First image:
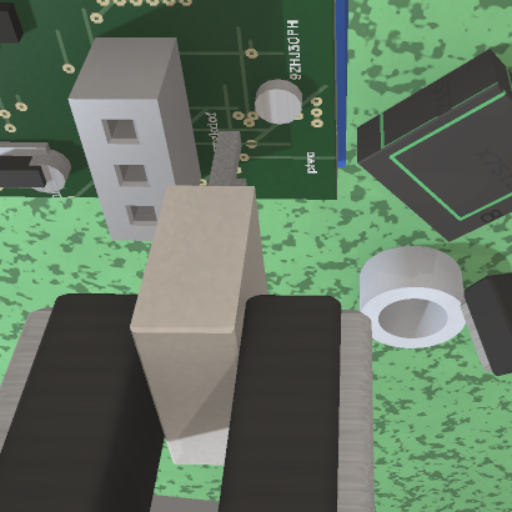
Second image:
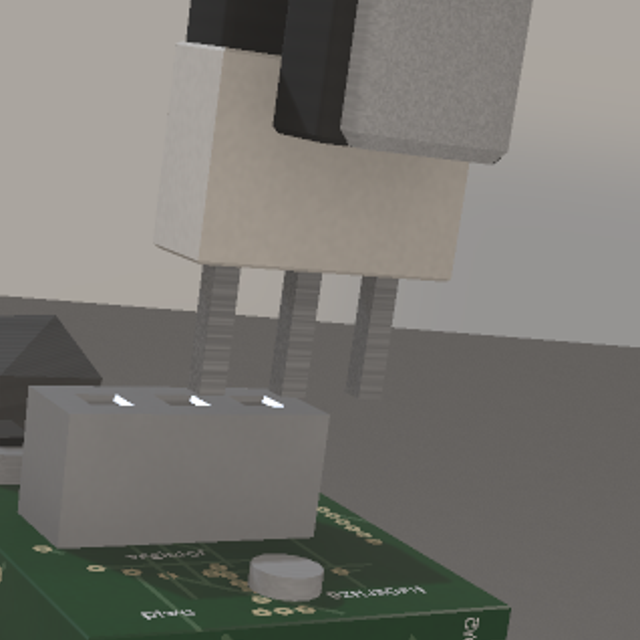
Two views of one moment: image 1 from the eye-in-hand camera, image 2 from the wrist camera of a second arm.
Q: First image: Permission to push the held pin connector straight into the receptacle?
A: No. Move the held pin connector 13.1 mm to the left and 7.2 mm away from the viewer. Then push it straight in.
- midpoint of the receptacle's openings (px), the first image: (132, 176)
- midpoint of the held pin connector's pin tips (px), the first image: (237, 185)
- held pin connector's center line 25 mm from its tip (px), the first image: (206, 370)
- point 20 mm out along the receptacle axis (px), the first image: (91, 307)
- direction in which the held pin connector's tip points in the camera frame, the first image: [0.02, -0.63, 0.78]
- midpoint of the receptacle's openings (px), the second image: (181, 400)
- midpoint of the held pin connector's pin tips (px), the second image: (286, 394)
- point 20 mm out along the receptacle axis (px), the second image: (205, 191)
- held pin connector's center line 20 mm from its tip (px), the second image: (318, 167)
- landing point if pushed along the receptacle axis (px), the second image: (280, 440)
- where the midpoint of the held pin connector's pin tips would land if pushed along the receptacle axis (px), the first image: (241, 160)
